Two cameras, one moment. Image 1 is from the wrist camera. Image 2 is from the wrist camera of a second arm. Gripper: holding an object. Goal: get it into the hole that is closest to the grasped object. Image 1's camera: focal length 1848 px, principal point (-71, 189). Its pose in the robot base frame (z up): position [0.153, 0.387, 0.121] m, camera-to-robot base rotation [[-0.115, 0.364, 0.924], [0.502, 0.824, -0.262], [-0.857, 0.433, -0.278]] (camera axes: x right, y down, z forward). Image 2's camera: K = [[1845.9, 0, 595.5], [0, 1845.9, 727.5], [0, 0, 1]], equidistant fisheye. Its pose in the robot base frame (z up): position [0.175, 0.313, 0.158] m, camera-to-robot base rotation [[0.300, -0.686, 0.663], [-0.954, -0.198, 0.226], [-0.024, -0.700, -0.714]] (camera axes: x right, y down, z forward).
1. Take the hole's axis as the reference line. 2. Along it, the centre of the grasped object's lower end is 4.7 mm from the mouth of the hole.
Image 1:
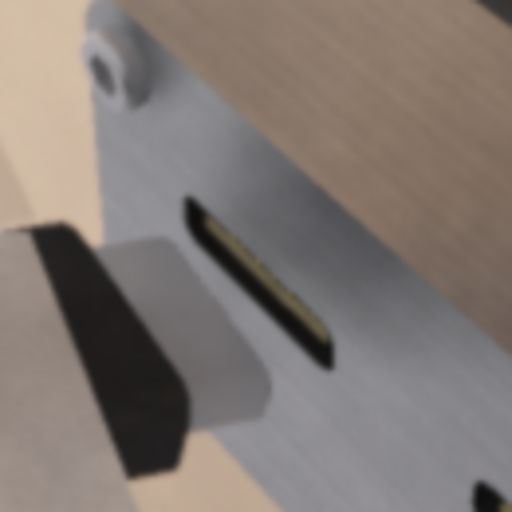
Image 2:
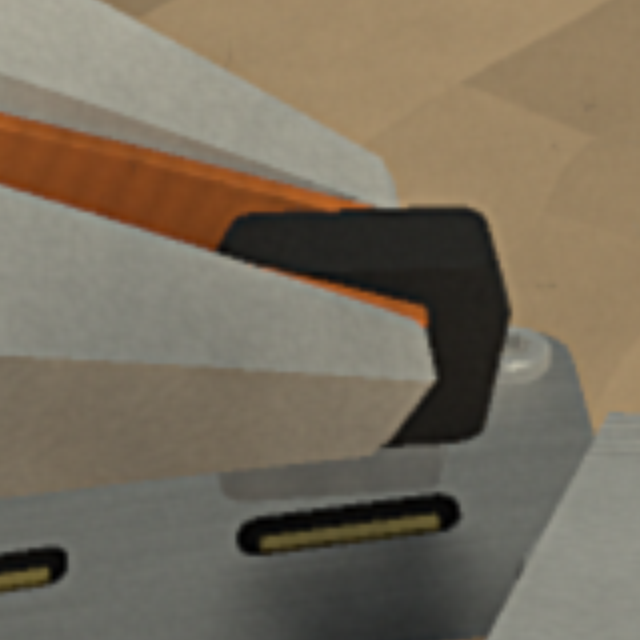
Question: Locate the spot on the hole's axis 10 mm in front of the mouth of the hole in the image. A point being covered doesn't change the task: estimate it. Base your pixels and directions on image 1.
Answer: (143, 342)
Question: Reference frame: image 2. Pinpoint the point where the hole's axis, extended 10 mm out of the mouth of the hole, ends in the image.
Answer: (334, 424)
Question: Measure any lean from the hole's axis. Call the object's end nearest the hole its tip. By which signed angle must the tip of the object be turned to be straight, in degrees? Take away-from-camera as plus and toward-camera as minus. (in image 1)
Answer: -7°
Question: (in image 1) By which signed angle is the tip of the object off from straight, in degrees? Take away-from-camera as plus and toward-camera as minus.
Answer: +7°
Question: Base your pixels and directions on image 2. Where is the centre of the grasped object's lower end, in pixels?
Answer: (330, 473)
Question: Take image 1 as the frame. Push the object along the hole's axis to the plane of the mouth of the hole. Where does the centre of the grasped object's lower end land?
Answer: (262, 295)
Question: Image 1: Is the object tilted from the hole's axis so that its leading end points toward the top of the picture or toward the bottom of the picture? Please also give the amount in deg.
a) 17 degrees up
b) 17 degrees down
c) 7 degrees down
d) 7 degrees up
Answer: b
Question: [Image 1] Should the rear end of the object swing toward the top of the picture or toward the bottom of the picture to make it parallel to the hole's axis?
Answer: Down
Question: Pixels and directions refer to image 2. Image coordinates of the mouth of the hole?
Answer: (348, 524)
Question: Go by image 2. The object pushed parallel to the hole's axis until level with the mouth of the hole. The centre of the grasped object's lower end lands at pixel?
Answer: (337, 518)
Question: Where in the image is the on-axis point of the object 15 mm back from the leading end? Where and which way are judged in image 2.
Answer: (347, 347)
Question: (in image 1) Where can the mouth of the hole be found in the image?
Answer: (255, 280)
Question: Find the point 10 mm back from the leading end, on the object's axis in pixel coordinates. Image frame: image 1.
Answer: (87, 345)
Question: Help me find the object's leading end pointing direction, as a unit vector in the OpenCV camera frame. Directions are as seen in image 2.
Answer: [-0.19, 0.51, 0.84]
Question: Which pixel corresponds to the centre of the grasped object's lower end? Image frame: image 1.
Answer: (211, 324)
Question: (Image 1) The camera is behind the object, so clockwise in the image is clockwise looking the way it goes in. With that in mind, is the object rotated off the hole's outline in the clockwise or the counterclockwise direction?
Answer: It's rotated off in the counterclockwise direction.
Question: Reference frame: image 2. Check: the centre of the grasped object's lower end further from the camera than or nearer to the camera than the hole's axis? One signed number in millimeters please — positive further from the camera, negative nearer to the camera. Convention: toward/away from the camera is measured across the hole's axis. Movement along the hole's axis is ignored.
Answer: 0.9
